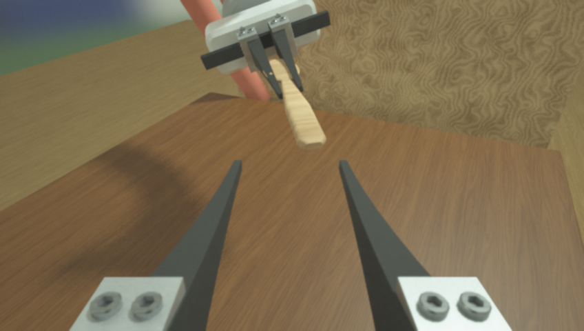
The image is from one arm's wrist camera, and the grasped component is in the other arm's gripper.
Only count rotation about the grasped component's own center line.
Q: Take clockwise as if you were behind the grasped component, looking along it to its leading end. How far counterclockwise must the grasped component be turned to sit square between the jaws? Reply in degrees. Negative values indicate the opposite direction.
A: -14

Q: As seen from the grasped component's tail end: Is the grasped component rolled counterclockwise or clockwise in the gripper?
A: Counterclockwise

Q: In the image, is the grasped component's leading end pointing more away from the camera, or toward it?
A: Toward
